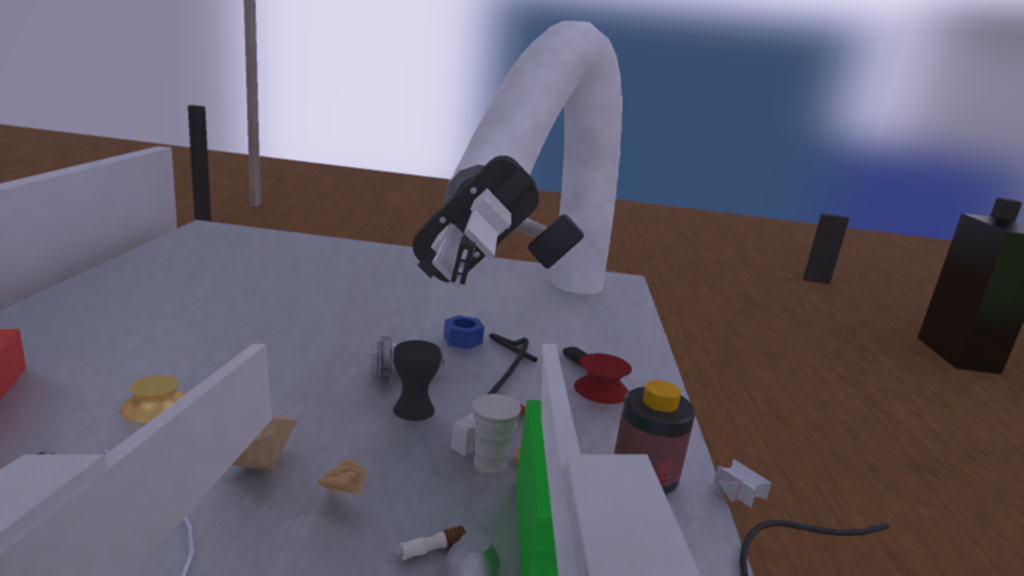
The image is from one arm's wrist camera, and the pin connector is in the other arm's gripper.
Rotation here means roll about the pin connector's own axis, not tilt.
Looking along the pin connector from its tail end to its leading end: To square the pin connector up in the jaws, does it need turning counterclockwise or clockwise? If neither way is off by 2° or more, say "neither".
Counterclockwise

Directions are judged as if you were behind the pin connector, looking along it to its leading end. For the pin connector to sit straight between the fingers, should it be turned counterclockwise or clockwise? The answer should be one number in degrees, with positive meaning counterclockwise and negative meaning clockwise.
32

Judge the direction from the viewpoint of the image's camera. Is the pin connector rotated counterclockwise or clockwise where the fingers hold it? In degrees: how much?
32° counterclockwise

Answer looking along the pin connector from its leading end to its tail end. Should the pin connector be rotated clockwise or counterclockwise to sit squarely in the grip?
Clockwise
